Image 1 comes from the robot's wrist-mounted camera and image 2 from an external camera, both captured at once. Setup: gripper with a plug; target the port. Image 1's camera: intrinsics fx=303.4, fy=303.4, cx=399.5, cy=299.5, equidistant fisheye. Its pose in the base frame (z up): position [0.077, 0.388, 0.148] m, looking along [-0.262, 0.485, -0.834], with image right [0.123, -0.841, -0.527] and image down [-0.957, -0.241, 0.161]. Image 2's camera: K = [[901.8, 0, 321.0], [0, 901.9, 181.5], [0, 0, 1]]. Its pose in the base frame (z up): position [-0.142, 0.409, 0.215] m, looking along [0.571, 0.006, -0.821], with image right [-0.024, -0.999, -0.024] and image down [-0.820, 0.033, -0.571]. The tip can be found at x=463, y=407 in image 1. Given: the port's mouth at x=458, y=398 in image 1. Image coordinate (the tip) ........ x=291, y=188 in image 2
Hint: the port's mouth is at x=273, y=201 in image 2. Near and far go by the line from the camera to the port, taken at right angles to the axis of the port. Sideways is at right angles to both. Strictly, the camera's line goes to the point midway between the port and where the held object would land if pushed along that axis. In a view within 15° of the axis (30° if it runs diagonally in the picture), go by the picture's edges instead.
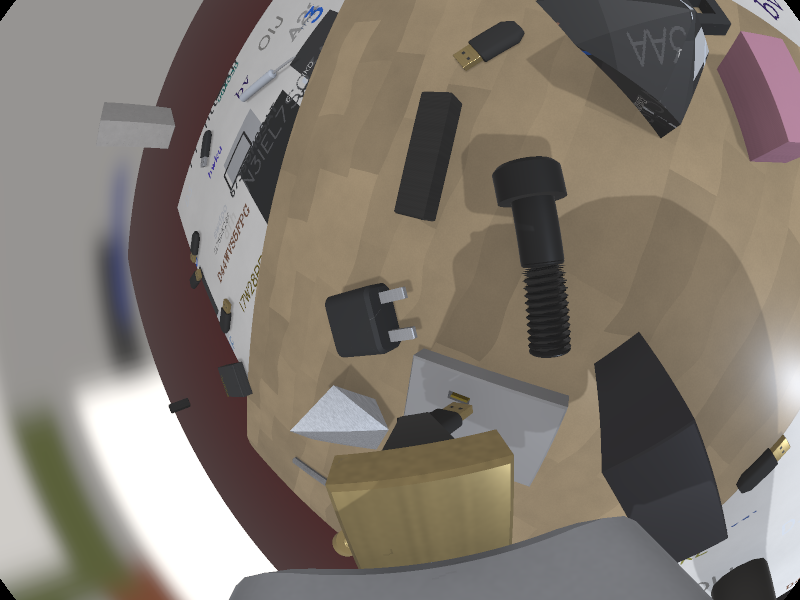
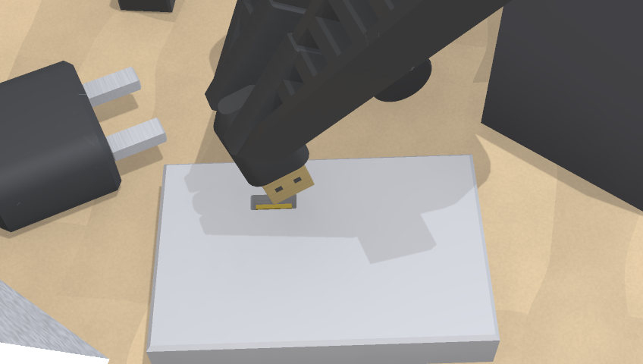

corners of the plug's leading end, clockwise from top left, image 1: x=453, y=401, x=472, y=404, x=473, y=412, x=454, y=409
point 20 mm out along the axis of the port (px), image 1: x=442, y=416
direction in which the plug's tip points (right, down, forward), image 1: [0.72, -0.16, 0.68]
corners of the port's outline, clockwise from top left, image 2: x=250, y=195, x=296, y=193, x=296, y=208, x=250, y=210
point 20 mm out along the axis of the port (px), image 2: x=268, y=157
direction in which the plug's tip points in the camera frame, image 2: [0.26, 0.50, 0.83]
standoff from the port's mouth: 6 mm
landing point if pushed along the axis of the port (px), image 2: x=292, y=202
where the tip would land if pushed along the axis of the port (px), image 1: x=467, y=401

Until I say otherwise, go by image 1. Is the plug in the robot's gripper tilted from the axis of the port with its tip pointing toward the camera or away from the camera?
toward

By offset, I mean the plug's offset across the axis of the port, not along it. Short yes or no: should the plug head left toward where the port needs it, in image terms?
Yes

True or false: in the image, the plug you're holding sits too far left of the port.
False

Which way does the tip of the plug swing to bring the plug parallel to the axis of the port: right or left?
left

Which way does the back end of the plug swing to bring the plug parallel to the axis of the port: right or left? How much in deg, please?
right, 11°

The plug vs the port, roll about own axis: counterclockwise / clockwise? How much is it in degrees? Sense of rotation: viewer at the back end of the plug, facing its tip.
counterclockwise, 20°

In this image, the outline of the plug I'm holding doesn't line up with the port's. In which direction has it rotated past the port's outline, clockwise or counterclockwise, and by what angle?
Counterclockwise, 20°.

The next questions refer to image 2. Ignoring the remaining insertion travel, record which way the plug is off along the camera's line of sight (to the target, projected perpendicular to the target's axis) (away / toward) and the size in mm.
Toward, 1 mm

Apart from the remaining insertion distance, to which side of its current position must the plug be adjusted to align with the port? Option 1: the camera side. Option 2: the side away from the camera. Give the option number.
2
